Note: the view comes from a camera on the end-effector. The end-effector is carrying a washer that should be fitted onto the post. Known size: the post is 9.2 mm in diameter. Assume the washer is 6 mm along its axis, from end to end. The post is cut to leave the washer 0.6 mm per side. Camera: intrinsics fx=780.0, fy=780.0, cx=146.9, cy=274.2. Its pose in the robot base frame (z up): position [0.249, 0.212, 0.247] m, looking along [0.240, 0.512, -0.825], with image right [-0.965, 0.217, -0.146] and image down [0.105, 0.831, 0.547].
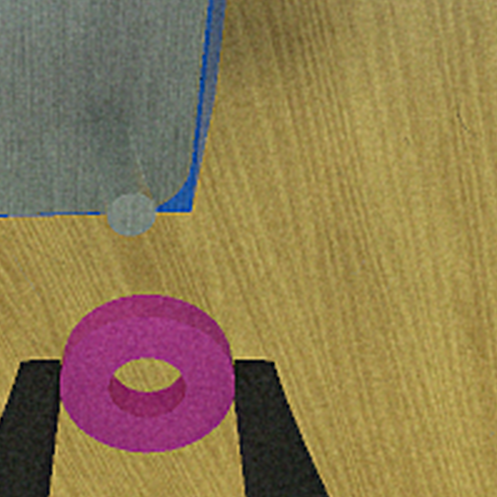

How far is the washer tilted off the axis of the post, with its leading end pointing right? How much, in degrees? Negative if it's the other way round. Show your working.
Leading end at (147,363)
10 mm back along its center line: (147,411)
If it were straight, that would be at (159,413)
The difference has a component of 11.2 px left
At about 7.66 px/mm, that's 11.2 / 7.66 = 1.5 mm
Its tail end leans asin(1.5 / 10) = 9° that way, so its leading end points right
Answer: 9

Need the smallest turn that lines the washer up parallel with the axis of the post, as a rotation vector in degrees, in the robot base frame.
[-5, -8, -1]

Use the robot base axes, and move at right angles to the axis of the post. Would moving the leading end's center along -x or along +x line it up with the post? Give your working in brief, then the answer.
Move right ≈ 3.7 mm, along [-0.96, 0.00, -0.29]
Move farther from the camera ≈ 0.7 mm, along [0.03, 1.00, -0.08]
x: 3.7 × -0.96 + 0.7 × 0.03 = -3.5 mm
Answer: -x

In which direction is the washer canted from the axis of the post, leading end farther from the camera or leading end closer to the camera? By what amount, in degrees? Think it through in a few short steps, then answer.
If it were straight, the washer would be seen about 42° from end-on
It's seen about 38° from end-on
Its tail end leans 42 - 38 = 4° closer to the camera, so its leading end points farther from the camera
Answer: Farther, 4°

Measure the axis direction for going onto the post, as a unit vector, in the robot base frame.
[0.29, -0.08, -0.95]

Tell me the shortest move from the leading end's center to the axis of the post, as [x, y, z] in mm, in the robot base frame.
[-3.5, 0.7, -1.1]
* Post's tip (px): (131,215)
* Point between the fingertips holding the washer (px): (147,370)
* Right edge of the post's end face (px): (155,208)
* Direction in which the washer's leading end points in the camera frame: [0.00, -0.53, 0.85]
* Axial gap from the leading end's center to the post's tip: 41.2 mm
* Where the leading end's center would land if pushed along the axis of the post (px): (111,217)
